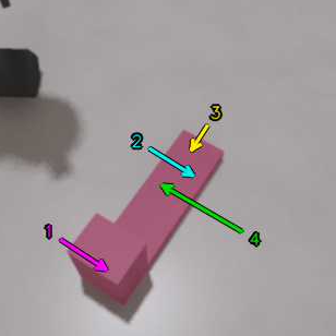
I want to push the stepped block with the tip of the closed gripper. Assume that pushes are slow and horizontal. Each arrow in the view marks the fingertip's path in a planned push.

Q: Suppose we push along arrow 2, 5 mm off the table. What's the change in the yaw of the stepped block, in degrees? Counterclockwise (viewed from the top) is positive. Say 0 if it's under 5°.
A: -19
